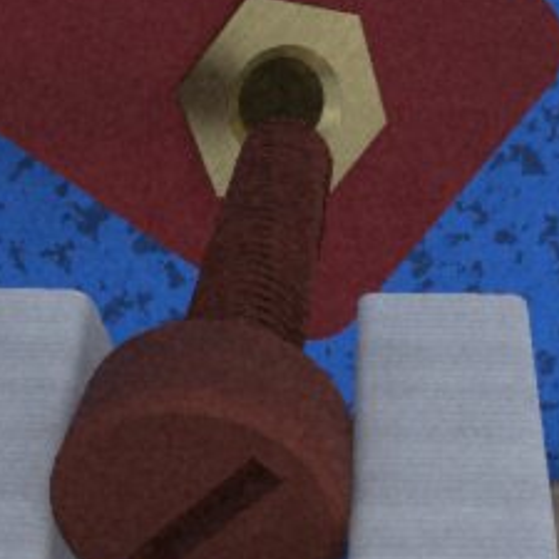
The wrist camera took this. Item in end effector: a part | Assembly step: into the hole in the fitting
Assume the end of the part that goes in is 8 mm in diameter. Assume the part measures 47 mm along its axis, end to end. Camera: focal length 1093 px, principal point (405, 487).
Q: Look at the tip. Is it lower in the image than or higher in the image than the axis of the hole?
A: Lower
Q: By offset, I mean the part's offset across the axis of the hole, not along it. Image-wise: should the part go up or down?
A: Up
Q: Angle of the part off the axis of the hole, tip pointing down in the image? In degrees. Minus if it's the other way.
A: -1
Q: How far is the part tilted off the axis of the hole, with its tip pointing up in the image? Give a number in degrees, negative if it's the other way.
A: 1
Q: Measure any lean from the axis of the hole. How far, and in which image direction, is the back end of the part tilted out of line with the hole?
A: 25° to the left
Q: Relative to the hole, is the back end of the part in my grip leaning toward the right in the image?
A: No
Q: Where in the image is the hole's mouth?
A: (286, 107)
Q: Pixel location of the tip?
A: (287, 161)
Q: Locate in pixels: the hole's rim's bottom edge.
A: (289, 152)
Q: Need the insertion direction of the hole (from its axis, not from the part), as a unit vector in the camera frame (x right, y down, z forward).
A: [-0.41, -0.55, 0.73]
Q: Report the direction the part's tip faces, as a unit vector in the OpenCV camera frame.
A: [0.01, -0.62, 0.78]
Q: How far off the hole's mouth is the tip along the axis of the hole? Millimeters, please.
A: 9.7 mm
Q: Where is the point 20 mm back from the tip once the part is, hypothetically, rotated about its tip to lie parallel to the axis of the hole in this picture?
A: (380, 256)
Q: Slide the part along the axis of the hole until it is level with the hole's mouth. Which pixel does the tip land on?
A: (251, 125)
